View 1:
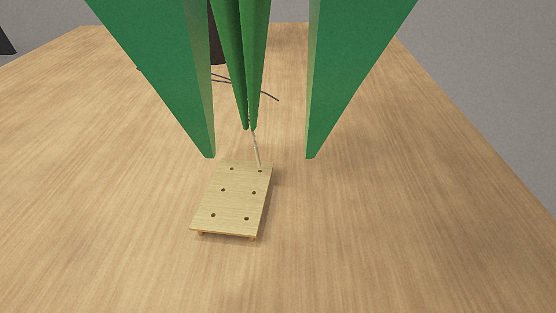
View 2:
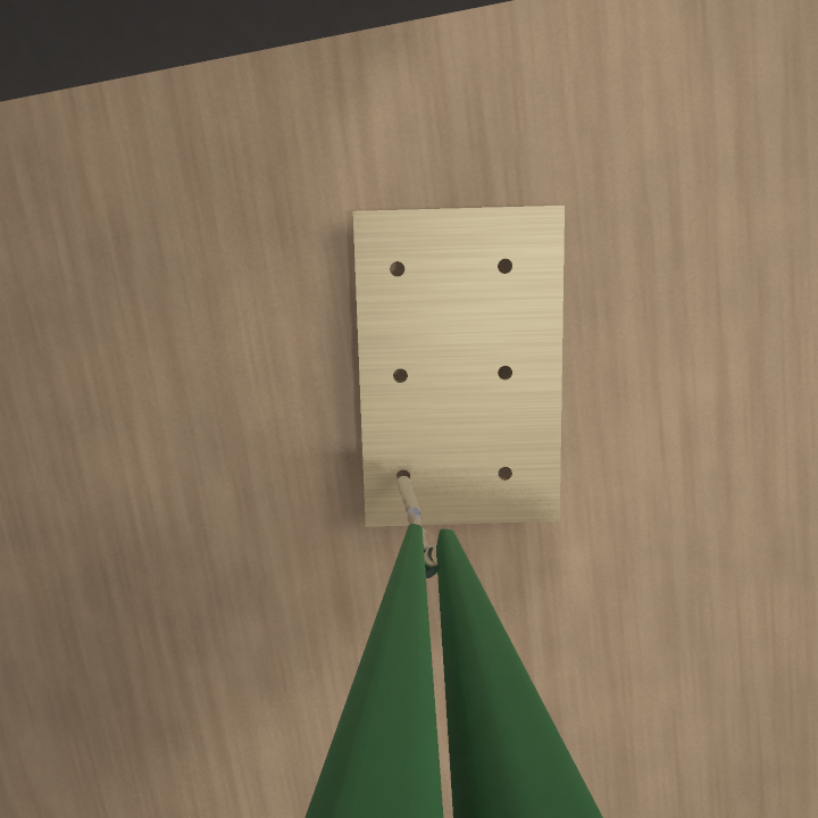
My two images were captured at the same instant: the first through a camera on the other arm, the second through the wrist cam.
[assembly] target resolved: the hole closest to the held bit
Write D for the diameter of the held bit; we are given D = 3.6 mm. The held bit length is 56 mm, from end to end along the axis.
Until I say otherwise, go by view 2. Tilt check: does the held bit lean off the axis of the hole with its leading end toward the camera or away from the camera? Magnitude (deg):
Toward, 1 degree

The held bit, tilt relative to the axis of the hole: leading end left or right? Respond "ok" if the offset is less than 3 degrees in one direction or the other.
Left

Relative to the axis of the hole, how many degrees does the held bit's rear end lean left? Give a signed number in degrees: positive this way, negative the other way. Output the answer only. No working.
-5

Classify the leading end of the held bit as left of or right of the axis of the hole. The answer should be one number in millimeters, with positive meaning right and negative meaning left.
0.0

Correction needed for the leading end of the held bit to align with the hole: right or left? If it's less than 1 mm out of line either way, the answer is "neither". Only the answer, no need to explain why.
neither
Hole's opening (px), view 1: (260, 171)
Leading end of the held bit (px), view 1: (259, 167)
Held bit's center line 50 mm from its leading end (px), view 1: (250, 122)
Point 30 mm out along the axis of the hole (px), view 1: (257, 146)
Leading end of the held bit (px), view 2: (403, 481)
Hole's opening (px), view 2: (403, 476)
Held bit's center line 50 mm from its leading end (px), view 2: (428, 558)
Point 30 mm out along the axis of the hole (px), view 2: (404, 513)
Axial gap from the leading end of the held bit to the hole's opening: 5.2 mm
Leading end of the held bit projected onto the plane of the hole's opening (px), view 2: (403, 476)
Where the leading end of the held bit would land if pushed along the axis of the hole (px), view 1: (260, 171)
